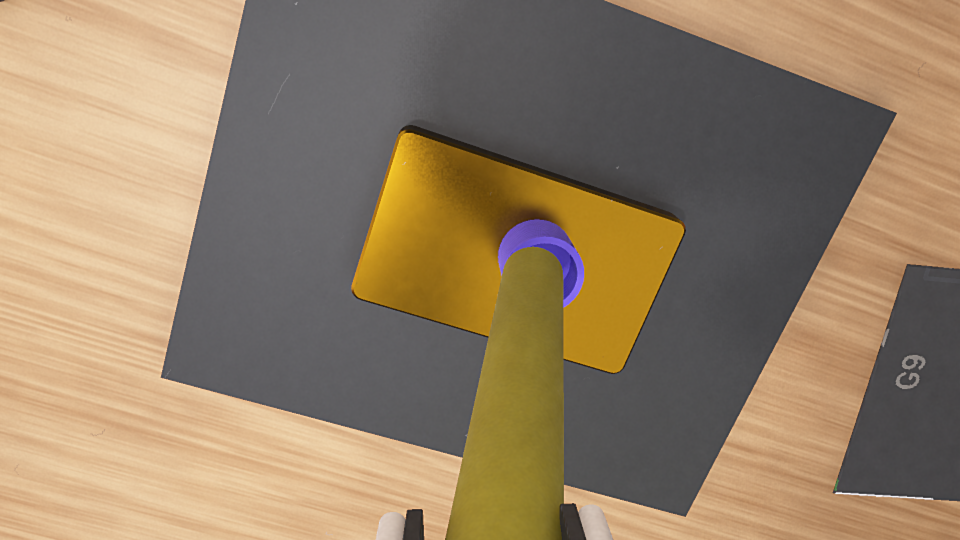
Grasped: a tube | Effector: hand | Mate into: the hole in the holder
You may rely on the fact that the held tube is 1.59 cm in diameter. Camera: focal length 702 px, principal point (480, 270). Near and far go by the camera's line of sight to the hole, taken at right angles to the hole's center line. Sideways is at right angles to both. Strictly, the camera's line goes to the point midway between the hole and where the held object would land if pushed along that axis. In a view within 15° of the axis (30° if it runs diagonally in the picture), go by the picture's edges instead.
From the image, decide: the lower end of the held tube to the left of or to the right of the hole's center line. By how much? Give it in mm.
3 mm left
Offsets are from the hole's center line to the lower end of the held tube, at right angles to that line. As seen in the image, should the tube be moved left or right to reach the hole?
Right
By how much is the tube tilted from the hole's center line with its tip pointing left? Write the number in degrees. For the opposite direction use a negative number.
-9
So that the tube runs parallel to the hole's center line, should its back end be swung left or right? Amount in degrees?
9° right
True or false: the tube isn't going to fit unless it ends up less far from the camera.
False
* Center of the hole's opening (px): (543, 275)
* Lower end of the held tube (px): (532, 275)
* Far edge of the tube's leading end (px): (542, 301)
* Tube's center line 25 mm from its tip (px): (528, 315)
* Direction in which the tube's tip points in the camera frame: [0.11, -0.36, 0.93]
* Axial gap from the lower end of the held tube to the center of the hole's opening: 2 mm
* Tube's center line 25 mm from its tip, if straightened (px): (546, 312)
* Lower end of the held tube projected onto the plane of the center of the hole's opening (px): (531, 272)
